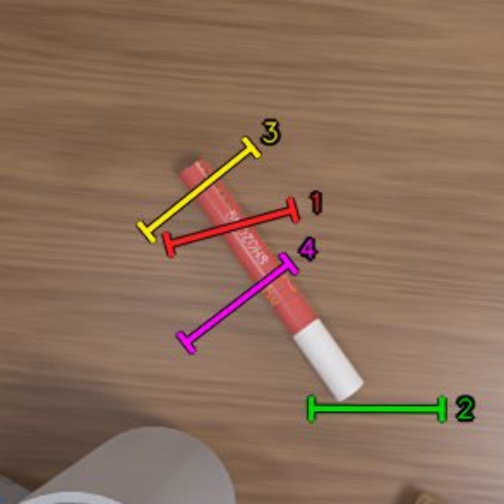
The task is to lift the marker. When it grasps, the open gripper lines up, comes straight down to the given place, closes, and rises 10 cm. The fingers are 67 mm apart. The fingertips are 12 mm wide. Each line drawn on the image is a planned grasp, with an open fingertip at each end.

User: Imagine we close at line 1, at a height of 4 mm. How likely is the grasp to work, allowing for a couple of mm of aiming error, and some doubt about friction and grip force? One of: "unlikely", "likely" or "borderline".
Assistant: likely
